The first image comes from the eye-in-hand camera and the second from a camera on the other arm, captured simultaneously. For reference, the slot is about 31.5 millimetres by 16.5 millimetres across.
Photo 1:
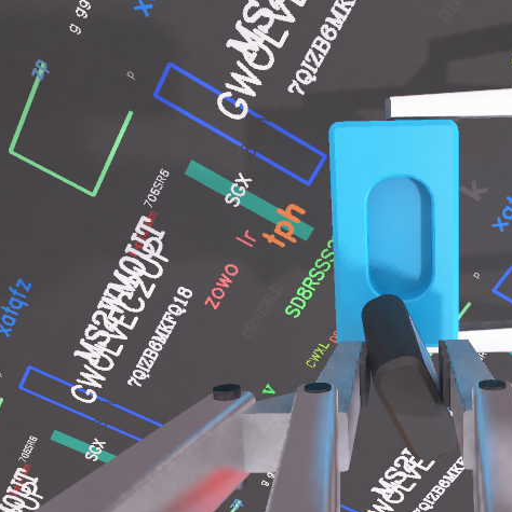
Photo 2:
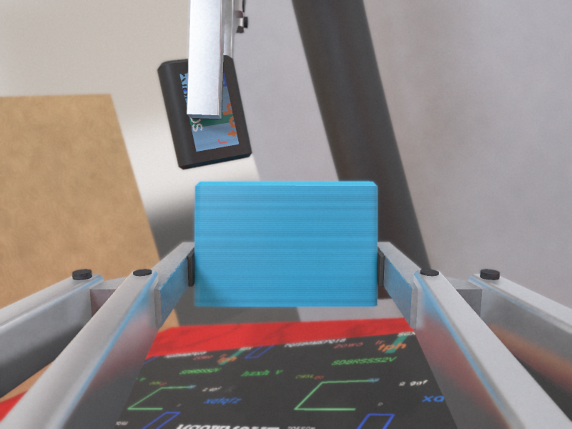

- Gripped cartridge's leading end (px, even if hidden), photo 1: [397, 338]
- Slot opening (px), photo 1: [399, 239]
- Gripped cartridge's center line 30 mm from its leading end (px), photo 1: [414, 400]
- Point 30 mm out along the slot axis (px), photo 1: [399, 257]
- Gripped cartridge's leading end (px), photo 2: [216, 163]
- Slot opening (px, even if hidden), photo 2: [285, 184]
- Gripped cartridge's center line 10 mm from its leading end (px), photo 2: [210, 135]
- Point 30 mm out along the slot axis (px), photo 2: [285, 97]
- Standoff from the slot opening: 7 mm
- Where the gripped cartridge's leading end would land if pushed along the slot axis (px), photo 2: [216, 184]
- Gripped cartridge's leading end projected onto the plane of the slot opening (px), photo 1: [397, 331]
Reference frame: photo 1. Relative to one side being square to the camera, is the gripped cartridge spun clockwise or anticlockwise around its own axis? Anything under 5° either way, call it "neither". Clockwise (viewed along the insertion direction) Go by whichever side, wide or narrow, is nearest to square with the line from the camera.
Anticlockwise
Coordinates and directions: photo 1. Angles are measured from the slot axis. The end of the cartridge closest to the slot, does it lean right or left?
It leans left.
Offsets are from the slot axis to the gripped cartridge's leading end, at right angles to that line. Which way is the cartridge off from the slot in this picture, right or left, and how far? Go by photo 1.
Left, 1 mm
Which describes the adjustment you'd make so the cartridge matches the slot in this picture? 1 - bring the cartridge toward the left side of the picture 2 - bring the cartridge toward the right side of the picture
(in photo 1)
2
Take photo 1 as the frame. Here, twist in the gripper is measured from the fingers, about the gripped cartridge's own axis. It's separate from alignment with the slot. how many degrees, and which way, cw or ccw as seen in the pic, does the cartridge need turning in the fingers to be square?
23° cw
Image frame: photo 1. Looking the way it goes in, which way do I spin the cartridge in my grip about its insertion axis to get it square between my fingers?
Clockwise
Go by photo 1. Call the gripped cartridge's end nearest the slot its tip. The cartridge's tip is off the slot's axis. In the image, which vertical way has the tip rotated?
Up
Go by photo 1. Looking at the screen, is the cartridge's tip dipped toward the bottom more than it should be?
No
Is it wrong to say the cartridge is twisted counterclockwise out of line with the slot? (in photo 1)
No
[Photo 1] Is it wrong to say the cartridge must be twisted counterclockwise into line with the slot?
Yes
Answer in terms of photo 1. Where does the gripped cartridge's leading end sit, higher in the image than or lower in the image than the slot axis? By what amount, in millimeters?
Lower, 24 mm
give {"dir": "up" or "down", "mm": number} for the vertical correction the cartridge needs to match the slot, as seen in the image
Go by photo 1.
{"dir": "up", "mm": 24}
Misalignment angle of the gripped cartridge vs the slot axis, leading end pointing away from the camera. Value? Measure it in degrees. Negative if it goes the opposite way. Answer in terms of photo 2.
6
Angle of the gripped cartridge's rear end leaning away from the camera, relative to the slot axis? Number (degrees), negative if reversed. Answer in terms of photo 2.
-6
